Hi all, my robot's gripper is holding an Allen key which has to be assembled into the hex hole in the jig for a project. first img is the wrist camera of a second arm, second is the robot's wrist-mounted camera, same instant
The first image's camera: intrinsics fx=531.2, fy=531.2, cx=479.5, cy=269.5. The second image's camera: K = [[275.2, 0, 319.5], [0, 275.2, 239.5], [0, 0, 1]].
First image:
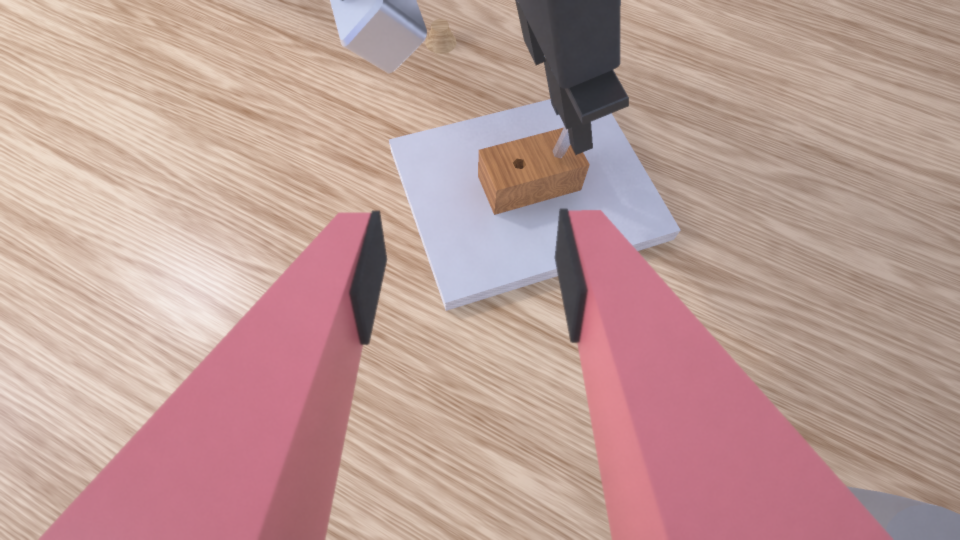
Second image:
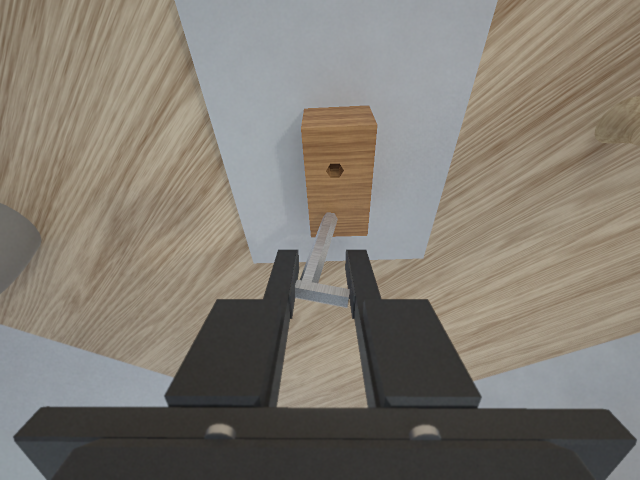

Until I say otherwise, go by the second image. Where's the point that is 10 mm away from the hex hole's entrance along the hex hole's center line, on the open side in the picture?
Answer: (335, 182)
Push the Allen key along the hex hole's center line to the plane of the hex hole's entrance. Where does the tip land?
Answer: (330, 212)
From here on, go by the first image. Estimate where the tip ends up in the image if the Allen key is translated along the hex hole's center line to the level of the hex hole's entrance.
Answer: (557, 157)
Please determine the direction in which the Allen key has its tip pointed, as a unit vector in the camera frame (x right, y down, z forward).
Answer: [-0.09, 0.24, 0.97]
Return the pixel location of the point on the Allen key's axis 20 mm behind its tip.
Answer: (566, 136)
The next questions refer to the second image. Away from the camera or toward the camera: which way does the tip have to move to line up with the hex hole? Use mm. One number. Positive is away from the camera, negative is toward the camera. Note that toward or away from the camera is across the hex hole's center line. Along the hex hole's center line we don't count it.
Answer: -23
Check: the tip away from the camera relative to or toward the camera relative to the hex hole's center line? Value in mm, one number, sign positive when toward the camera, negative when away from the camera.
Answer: -23
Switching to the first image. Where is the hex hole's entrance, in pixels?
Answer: (519, 163)
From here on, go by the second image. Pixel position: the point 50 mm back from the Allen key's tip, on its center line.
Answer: (303, 297)
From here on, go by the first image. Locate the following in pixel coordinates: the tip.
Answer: (558, 153)
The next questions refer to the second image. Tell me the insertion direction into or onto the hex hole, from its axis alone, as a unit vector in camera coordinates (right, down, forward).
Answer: [0.01, -0.67, 0.75]
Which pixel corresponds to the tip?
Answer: (330, 217)
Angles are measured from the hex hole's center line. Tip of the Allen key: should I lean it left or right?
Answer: Left.
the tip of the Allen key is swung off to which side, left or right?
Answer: right
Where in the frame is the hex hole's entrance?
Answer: (334, 170)
